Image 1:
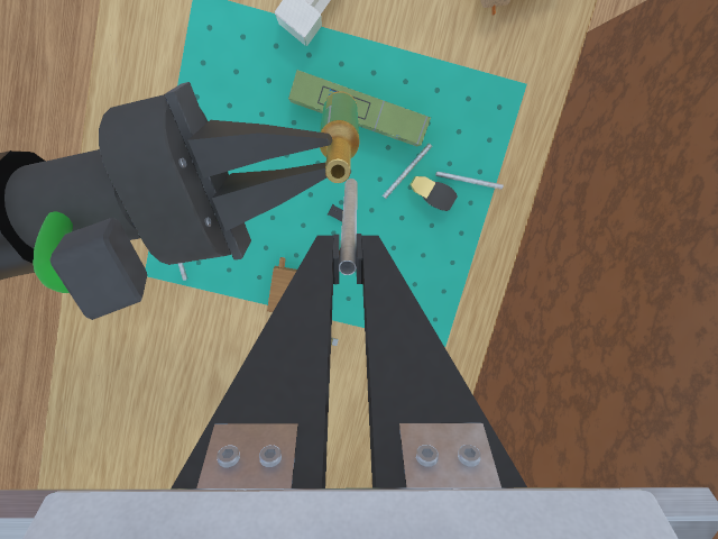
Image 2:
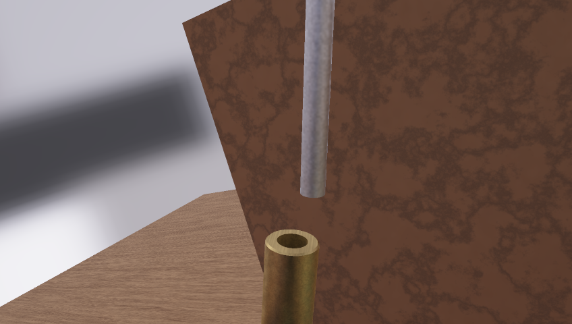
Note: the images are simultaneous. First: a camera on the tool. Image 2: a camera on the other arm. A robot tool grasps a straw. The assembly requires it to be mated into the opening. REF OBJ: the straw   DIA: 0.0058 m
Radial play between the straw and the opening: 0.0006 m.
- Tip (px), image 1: (351, 184)
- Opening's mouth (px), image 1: (337, 171)
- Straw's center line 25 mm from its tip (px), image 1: (350, 206)
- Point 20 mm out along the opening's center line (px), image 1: (337, 188)
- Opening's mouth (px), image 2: (292, 240)
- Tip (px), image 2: (312, 193)
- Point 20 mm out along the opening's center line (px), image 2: (298, 155)
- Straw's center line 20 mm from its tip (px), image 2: (316, 106)
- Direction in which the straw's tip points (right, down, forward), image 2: [-0.02, 0.95, 0.31]
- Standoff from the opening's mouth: 9.6 mm
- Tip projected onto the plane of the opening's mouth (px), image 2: (309, 230)
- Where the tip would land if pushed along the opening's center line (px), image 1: (351, 176)
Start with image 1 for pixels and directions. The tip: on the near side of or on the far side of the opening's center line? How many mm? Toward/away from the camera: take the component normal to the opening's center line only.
2.5 mm to the far side
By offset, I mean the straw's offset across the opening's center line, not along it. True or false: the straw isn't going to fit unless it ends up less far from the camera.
True
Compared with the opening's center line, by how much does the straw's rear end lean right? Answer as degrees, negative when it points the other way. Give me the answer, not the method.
-1.5
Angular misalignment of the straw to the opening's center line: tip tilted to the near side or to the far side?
Far side
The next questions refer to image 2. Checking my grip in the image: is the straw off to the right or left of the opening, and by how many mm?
Right, 3.8 mm
